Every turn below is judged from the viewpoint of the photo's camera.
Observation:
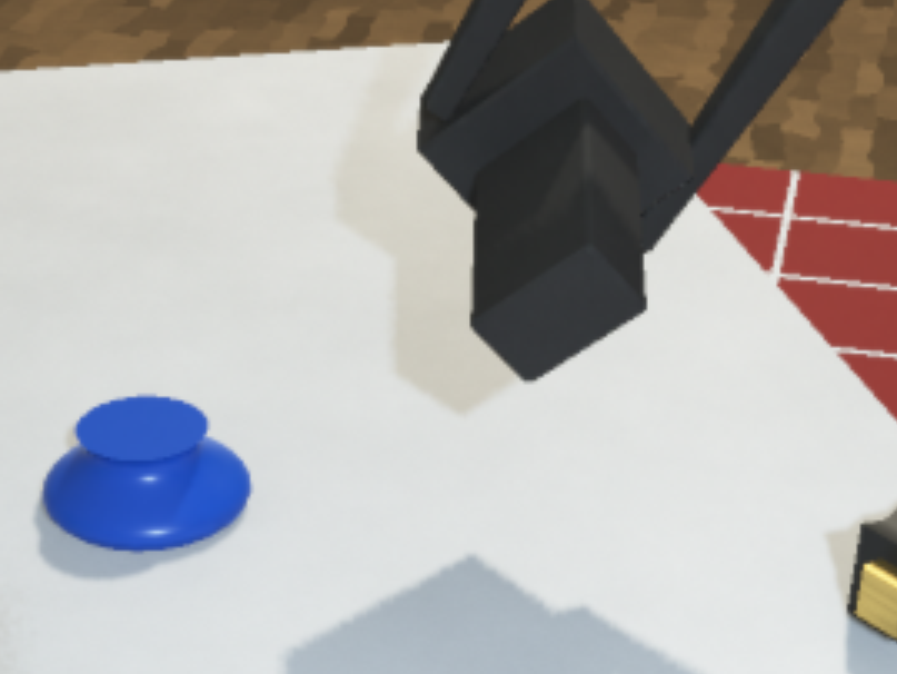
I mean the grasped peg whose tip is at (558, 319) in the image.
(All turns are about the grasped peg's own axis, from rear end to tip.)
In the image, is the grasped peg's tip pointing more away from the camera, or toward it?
Toward
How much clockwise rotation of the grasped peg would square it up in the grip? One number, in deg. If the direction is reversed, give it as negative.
-14
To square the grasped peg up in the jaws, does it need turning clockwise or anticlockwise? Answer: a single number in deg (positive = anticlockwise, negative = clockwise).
+14
